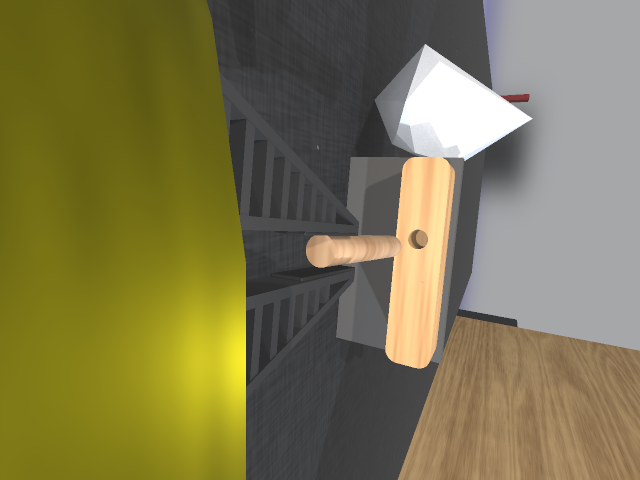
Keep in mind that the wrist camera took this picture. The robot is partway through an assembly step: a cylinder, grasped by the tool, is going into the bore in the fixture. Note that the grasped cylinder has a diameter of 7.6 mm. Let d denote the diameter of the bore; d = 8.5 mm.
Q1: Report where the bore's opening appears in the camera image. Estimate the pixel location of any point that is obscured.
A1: (417, 239)
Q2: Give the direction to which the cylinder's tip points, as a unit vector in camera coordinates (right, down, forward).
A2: [0.47, 0.00, 0.88]
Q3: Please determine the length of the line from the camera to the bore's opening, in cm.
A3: 15.9 cm
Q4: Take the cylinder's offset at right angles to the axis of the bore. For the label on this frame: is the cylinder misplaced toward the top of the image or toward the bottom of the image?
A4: Bottom
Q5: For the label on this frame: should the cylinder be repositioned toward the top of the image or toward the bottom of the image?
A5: Top
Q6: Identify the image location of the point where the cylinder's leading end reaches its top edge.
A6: (391, 235)
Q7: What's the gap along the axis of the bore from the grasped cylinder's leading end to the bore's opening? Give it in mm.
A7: Unclear from nearly end-on: about 23 to 40 mm. A side view would help.
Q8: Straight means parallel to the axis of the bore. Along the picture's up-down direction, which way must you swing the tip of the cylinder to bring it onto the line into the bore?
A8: Upward
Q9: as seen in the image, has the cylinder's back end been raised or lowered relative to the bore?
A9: it's been raised.
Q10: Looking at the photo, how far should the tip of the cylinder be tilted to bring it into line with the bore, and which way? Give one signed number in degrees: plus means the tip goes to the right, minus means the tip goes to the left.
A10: -2°
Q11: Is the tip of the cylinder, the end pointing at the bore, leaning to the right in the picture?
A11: Yes
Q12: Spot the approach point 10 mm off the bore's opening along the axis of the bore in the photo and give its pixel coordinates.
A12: (412, 240)
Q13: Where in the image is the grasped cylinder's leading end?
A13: (390, 246)
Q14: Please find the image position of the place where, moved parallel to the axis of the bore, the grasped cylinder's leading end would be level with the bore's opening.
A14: (410, 241)
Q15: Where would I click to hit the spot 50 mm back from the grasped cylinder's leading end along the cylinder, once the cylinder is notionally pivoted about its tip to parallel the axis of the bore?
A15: (331, 260)
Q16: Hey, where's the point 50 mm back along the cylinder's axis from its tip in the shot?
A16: (325, 250)
